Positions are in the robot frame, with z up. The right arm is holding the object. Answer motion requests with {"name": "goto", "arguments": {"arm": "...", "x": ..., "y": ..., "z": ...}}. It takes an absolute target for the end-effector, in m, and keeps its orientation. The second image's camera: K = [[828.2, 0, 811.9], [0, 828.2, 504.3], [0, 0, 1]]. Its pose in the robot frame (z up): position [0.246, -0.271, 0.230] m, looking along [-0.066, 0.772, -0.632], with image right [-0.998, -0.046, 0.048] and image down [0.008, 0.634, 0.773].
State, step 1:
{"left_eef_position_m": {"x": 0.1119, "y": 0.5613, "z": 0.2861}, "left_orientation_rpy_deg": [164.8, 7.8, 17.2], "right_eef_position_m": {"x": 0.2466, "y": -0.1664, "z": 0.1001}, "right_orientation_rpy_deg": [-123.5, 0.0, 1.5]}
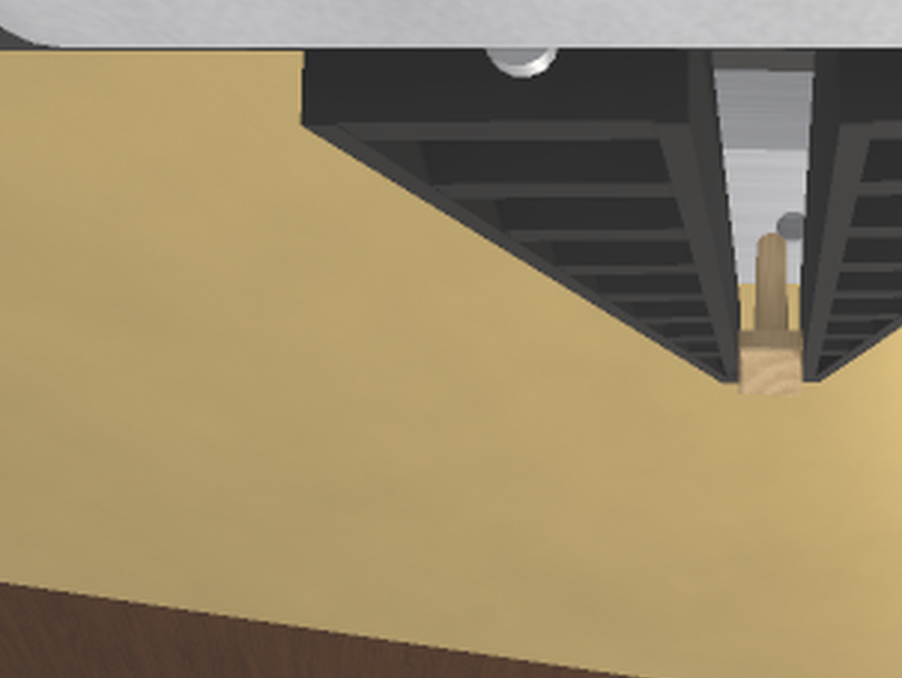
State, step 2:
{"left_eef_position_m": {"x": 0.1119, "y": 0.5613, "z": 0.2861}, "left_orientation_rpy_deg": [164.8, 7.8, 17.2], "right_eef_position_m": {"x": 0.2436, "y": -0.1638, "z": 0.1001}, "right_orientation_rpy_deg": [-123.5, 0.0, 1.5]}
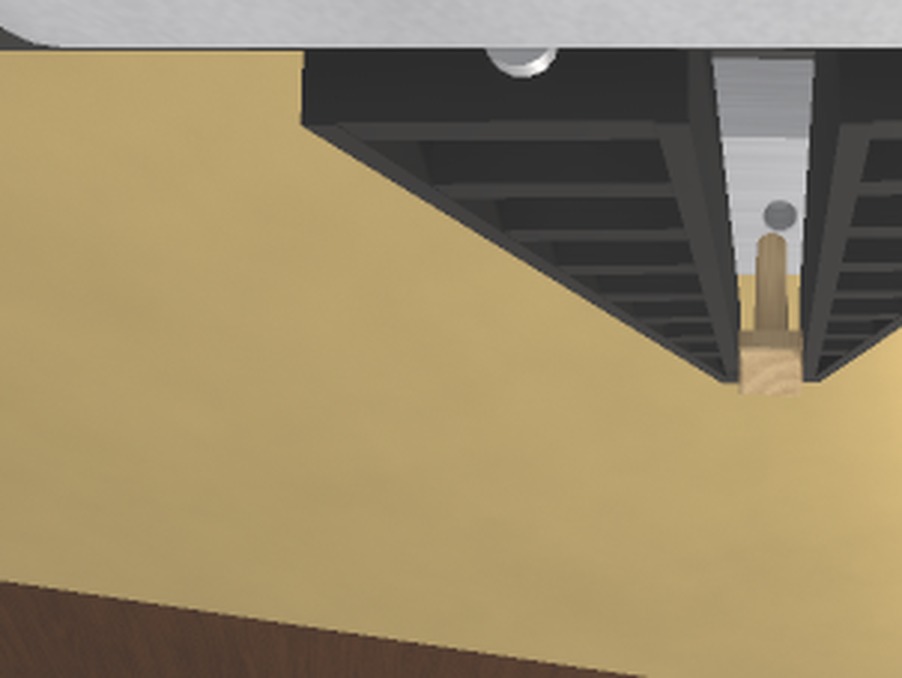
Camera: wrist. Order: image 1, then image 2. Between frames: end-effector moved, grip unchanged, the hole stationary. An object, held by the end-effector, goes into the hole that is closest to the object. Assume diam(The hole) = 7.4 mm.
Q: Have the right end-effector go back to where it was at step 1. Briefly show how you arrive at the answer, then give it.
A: Now at {"x": 0.2436, "y": -0.1638, "z": 0.1001}
Move by {"x": 0.0030, "y": -0.0026, "z": 0.0000}
x: 0.2436 + 0.0030 = 0.2466
y: -0.1638 - 0.0026 = -0.1664
z: 0.1001 + 0.0000 = 0.1001
So: {"name": "goto", "arguments": {"arm": "right", "x": 0.2466, "y": -0.1664, "z": 0.1001}}
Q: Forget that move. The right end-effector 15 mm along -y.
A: {"name": "goto", "arguments": {"arm": "right", "x": 0.2436, "y": -0.1788, "z": 0.1001}}
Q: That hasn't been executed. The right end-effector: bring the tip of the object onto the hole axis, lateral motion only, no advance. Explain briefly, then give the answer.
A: Now at {"x": 0.2436, "y": -0.1638, "z": 0.1001}
Move by {"x": -0.0020, "y": 0.0016, "z": 0.0000}
x: 0.2436 - 0.0020 = 0.2416
y: -0.1638 + 0.0016 = -0.1622
z: 0.1001 + 0.0000 = 0.1001
So: {"name": "goto", "arguments": {"arm": "right", "x": 0.2416, "y": -0.1622, "z": 0.1001}}
